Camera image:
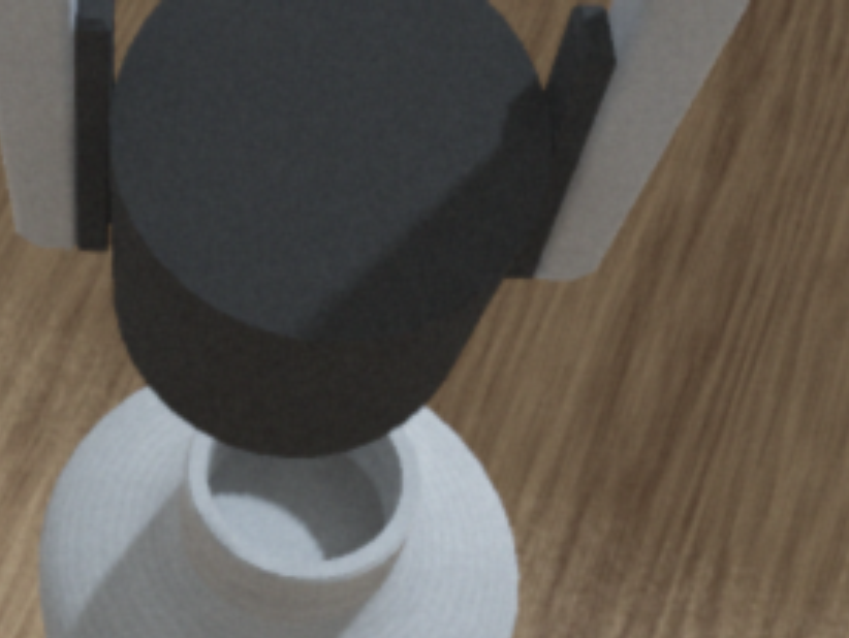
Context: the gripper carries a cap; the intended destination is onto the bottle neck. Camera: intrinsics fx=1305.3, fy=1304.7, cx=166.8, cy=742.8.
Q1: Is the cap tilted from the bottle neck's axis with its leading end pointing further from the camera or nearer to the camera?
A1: Further
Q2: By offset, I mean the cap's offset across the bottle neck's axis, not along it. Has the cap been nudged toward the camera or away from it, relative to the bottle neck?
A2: Away from it
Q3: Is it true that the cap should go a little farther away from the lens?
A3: No
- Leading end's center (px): (291, 288)
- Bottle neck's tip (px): (304, 472)
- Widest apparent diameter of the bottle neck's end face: 232 px
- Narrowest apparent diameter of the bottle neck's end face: 202 px
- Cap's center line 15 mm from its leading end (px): (316, 191)
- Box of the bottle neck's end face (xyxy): [189, 373, 419, 577]
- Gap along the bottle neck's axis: 24 mm
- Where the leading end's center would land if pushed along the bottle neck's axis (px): (261, 433)
